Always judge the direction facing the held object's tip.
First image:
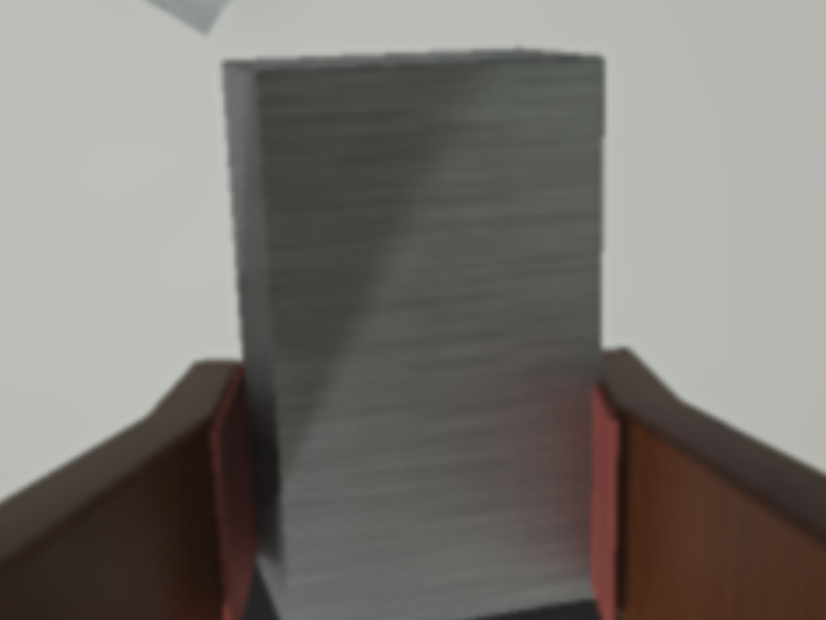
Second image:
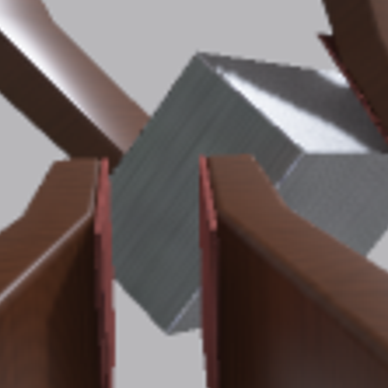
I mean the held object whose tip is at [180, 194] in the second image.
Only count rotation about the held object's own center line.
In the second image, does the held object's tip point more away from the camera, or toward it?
Toward
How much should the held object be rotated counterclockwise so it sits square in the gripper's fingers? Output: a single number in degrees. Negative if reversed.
-15.9
